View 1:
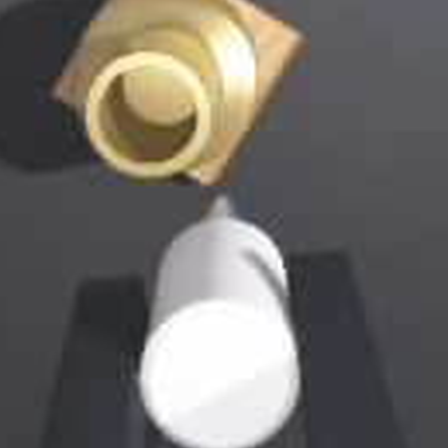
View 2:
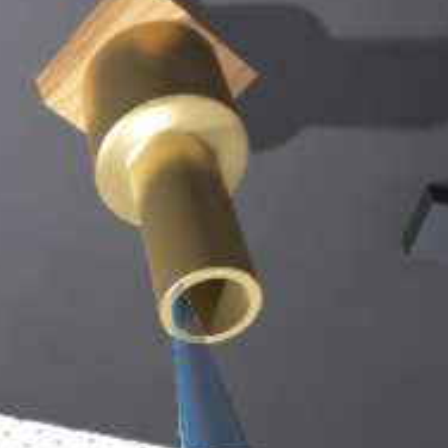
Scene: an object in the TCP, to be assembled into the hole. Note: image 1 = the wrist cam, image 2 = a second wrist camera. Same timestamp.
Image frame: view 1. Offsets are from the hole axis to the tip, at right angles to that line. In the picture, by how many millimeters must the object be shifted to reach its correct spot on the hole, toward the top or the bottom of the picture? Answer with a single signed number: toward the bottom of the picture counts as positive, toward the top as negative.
-12.4 mm
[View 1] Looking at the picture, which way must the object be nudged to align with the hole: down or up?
Up
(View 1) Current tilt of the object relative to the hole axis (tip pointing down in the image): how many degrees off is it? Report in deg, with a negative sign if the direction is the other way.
-0.1
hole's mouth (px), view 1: [148, 115]
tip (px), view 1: [223, 203]
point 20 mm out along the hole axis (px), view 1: [138, 133]
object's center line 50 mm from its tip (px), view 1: [221, 289]
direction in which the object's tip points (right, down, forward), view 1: [-0.06, -0.18, 0.98]
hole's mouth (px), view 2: [211, 307]
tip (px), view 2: [176, 284]
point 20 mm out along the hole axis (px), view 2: [231, 381]
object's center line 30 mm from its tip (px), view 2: [205, 409]
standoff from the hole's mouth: 8.5 mm
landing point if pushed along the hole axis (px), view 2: [169, 254]
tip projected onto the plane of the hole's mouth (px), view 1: [224, 192]
